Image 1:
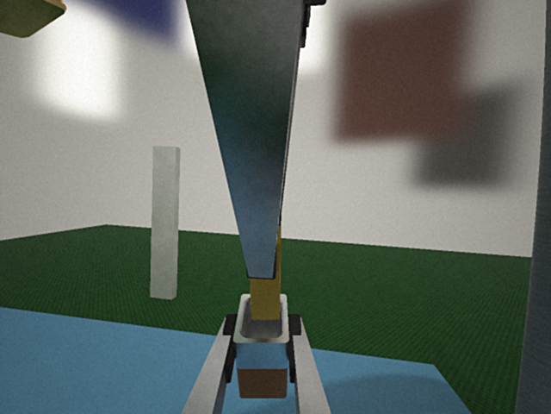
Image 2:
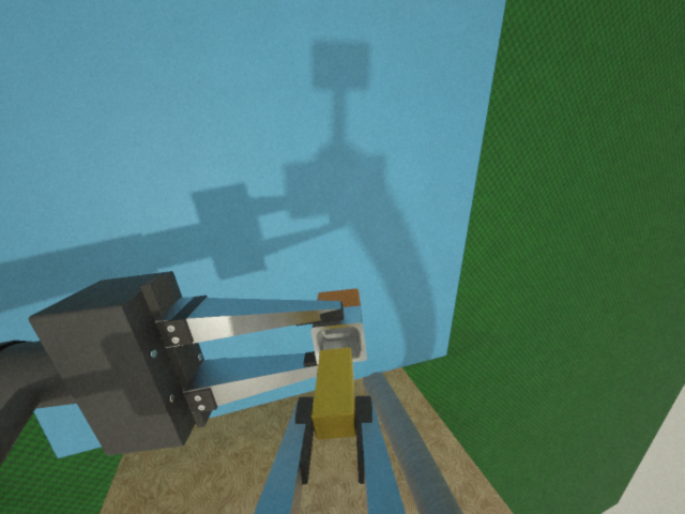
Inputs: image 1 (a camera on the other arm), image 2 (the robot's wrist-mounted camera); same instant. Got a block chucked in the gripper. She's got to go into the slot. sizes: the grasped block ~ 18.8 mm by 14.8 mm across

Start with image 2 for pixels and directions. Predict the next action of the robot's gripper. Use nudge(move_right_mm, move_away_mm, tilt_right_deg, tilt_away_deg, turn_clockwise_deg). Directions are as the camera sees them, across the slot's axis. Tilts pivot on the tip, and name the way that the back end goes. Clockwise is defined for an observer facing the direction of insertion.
nudge(1.5, -2.6, 0, 0, 0)

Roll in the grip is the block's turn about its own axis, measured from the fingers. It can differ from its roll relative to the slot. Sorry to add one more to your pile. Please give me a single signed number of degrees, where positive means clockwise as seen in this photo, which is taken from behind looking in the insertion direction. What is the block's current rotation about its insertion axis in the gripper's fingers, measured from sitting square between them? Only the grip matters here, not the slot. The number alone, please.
-5

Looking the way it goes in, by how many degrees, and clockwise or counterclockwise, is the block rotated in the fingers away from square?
It's rotated 5° counterclockwise away from square.

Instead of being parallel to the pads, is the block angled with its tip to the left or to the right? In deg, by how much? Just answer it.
0°

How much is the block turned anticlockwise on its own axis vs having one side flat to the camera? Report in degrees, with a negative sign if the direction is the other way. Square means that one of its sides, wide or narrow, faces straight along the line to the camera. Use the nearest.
9
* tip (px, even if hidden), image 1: (266, 305)
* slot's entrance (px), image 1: (262, 315)
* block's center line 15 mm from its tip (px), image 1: (265, 284)
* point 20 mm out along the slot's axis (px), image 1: (261, 288)
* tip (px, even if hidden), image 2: (336, 358)
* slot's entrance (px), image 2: (339, 344)
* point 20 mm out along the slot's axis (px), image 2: (338, 366)
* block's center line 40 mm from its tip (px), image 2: (334, 416)
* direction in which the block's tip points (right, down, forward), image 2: [0.00, -0.33, 0.94]
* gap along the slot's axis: 9.6 mm
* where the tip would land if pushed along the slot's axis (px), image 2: (337, 347)
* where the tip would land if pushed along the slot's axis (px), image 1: (266, 318)
